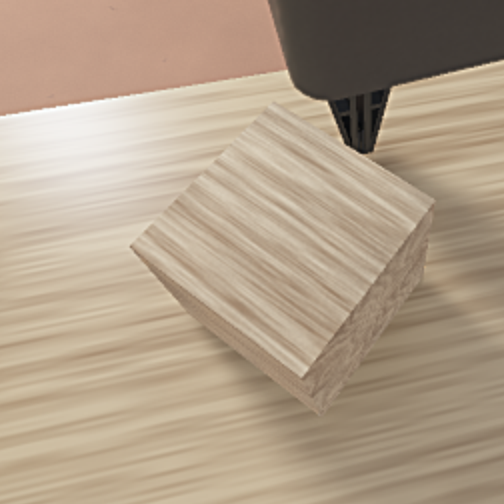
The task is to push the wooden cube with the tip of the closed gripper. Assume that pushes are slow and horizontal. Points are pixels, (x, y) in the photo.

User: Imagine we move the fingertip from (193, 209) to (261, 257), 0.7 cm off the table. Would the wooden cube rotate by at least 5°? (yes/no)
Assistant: no
